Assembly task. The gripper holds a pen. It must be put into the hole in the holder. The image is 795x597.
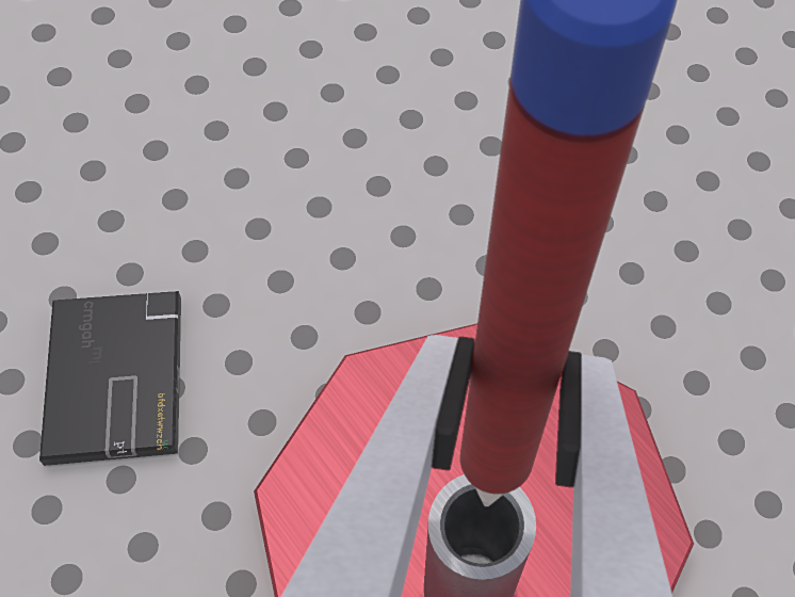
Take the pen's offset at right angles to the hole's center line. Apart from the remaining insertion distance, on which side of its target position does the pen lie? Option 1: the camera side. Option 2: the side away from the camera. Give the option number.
2
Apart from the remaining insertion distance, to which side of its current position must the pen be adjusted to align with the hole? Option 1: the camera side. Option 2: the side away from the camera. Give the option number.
1
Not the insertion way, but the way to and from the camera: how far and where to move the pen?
1 mm closer to the camera
